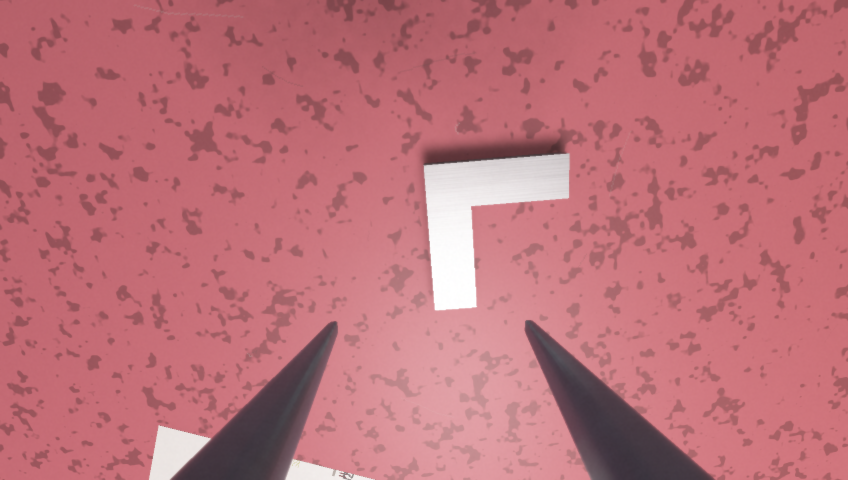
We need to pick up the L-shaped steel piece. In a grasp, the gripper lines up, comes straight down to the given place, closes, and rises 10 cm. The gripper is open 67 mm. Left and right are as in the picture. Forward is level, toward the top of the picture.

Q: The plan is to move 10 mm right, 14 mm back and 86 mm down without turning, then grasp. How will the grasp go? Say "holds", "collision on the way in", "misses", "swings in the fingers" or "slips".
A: holds

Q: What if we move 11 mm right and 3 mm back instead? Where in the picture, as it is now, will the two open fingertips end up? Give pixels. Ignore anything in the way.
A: [368, 335] and [554, 334]

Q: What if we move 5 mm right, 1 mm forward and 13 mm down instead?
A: [357, 309] and [529, 307]

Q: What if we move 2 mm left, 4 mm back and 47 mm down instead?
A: [353, 287] and [497, 286]

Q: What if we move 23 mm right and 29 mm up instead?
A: [398, 373] and [625, 371]

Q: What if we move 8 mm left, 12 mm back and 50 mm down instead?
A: [341, 301] and [482, 300]

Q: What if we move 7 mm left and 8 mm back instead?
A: [319, 347] and [504, 345]
